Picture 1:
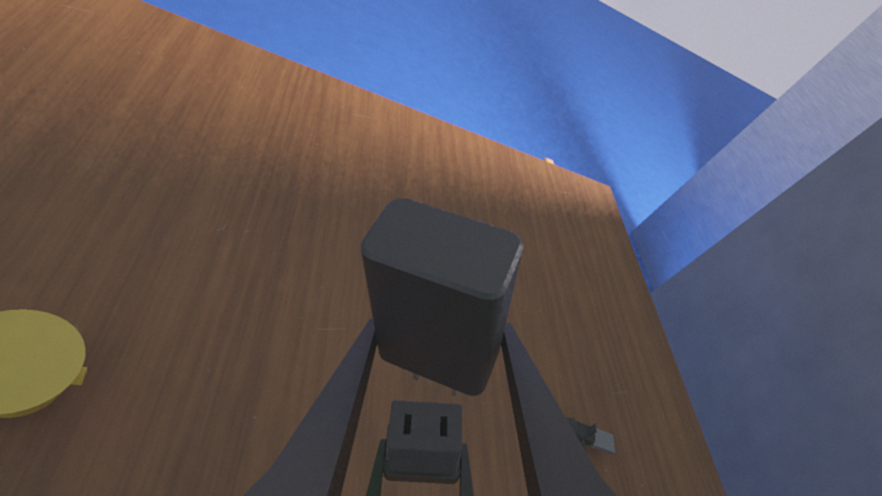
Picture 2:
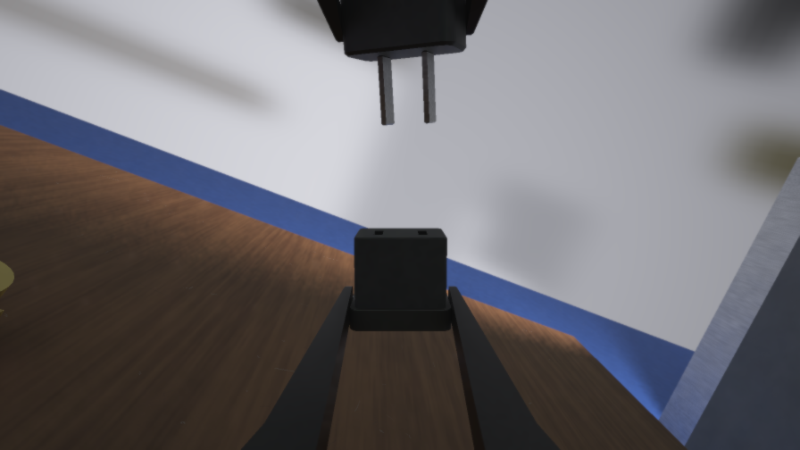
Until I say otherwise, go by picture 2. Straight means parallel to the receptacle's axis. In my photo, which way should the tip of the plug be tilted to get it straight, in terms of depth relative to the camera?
Toward the camera
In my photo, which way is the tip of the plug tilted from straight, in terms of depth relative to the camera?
Away from the camera
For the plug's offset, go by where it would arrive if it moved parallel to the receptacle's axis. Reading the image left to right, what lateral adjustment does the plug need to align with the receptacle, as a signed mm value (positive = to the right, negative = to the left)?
-2 mm
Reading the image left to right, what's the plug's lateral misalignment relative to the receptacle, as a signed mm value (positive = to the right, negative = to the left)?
+2 mm
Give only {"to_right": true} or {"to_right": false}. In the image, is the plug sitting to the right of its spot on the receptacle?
{"to_right": true}
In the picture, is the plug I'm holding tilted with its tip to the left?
No
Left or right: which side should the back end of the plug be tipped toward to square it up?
Right
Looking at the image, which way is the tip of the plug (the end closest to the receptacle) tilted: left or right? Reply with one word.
right
